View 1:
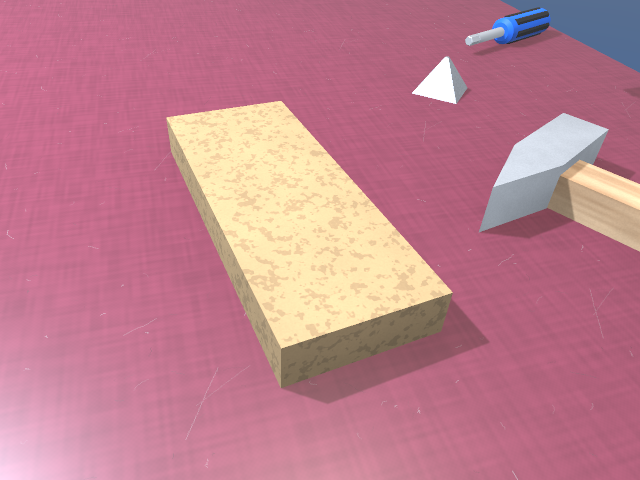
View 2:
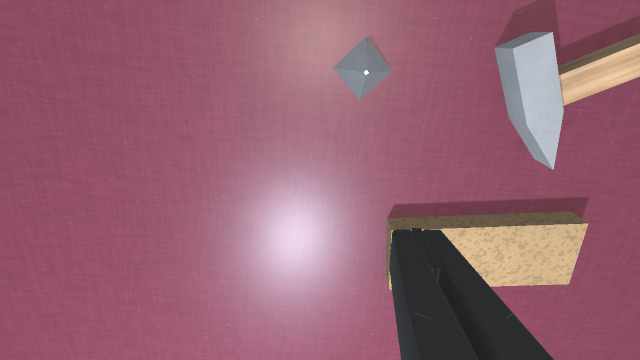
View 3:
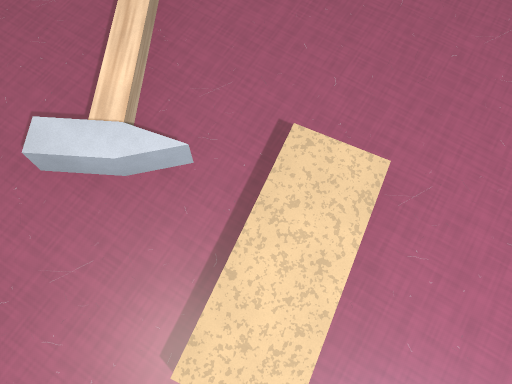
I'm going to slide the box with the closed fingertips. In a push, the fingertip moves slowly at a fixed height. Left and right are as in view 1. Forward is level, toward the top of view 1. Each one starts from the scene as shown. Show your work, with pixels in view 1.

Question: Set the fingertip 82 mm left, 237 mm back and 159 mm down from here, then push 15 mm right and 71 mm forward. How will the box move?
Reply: Center of mass: (281, 206)
Path: (201, 402) to (268, 251)
Looking along the push, its line passes 1 mm right of the center of mass.
The fingertip meets that side 53° from head-on, so it slides along it, and the force ends up right of the center of mass.
That turns it counterclockwise.
Answer: It slides, and turns counterclockwise by about 15° (seen from above).

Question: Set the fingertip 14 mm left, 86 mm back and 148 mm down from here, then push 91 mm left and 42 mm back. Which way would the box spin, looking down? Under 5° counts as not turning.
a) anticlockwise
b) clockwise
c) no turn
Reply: Center of mass: (281, 206)
Path: (384, 138) to (192, 173)
Looking along the push, its line passes 30 mm right of the center of mass.
Pushing on the right turns it counterclockwise.
Answer: a

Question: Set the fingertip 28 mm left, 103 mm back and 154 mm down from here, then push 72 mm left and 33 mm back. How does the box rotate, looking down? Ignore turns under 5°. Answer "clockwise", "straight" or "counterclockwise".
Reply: Center of mass: (281, 206)
Path: (356, 165) to (198, 197)
Looking along the push, its line passes 20 mm right of the center of mass.
Pushing on the right turns it counterclockwise.
Answer: counterclockwise

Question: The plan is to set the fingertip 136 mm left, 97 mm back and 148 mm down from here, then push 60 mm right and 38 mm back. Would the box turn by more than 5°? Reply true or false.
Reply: Center of mass: (281, 206)
Path: (138, 137) to (254, 184)
The line of the push goes through the center of mass.
The fingertip meets that side 57° from head-on, so it slides along it, and the force ends up left of the center of mass.
That turns it clockwise.
Answer: true

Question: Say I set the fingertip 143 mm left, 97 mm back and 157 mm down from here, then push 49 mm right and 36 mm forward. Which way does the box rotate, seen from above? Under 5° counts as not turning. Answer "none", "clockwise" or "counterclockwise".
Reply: Center of mass: (281, 206)
Path: (128, 152) to (235, 124)
Looking along the push, its line passes 83 mm left of the center of mass.
Pushing on the left turns it clockwise.
Answer: clockwise

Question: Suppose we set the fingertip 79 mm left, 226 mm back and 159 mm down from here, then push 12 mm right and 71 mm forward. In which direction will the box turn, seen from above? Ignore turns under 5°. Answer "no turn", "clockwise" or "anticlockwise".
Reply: Center of mass: (281, 206)
Path: (217, 375) to (271, 235)
Looking along the push, its line passes 1 mm left of the center of mass.
The fingertip meets that side 56° from head-on, so it slides along it, and the force ends up right of the center of mass.
That turns it counterclockwise.
Answer: anticlockwise

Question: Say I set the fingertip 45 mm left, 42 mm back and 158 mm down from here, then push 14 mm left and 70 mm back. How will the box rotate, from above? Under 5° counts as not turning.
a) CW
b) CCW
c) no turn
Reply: Center of mass: (281, 206)
Path: (321, 115) to (294, 178)
Looking along the push, its line passes 1 mm right of the center of mass.
The fingertip meets that side 54° from head-on, so it slides along it, and the force ends up right of the center of mass.
That turns it counterclockwise.
Answer: b
